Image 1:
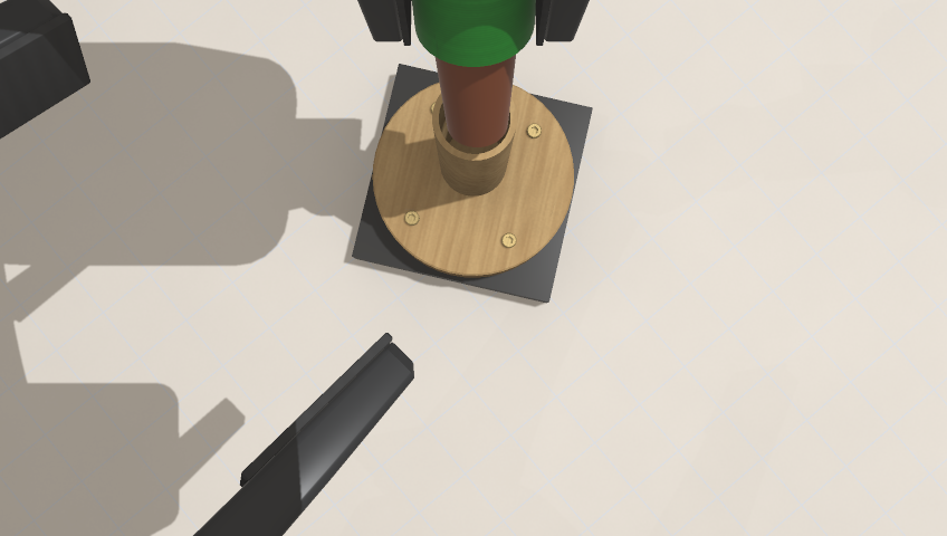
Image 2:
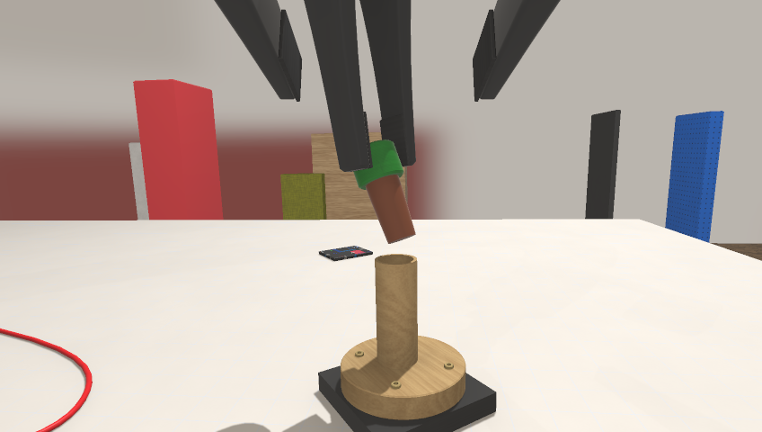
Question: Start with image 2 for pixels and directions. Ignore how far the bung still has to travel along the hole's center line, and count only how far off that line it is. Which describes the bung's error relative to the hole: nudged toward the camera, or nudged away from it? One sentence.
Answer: It's nudged toward the camera.
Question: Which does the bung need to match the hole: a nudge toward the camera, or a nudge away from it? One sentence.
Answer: It needs a nudge away from the camera.
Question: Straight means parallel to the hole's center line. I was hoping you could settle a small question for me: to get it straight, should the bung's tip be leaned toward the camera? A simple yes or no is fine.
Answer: No
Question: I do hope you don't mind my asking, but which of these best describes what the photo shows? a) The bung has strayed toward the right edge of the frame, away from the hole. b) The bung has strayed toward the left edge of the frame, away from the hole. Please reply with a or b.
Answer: a
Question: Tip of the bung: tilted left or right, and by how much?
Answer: Right by 18°
